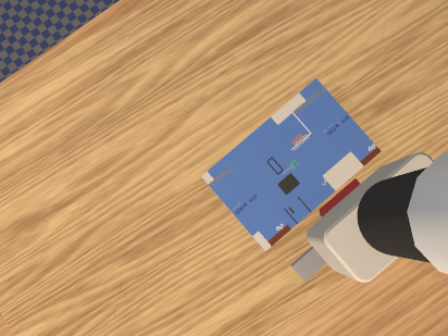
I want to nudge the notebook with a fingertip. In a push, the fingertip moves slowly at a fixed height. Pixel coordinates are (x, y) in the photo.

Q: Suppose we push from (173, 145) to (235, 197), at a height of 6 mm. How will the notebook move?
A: It slides, and turns counterclockwise by about 20° (seen from above).
